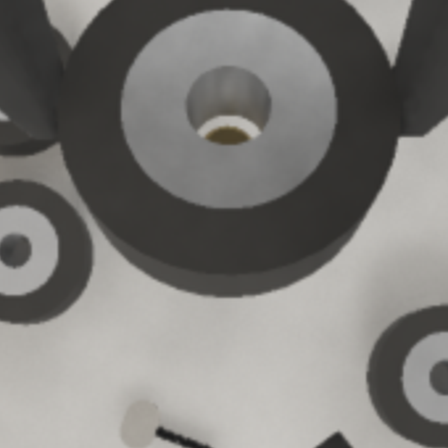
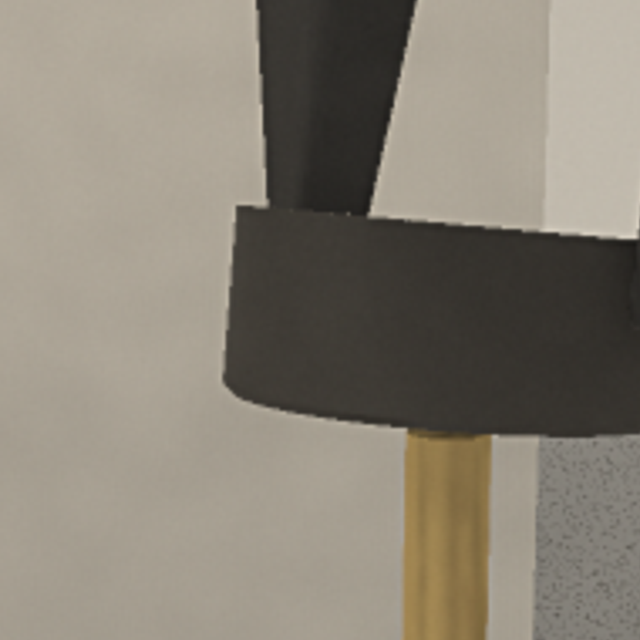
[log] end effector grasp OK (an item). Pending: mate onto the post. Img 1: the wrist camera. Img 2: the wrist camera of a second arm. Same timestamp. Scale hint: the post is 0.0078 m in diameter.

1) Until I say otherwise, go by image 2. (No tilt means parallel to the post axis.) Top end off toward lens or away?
away
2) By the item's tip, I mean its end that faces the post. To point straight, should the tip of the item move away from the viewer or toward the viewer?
away
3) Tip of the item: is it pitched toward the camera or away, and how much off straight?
Toward, 4°
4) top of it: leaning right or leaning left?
right
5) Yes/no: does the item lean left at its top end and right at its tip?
no
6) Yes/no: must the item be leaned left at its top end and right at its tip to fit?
yes
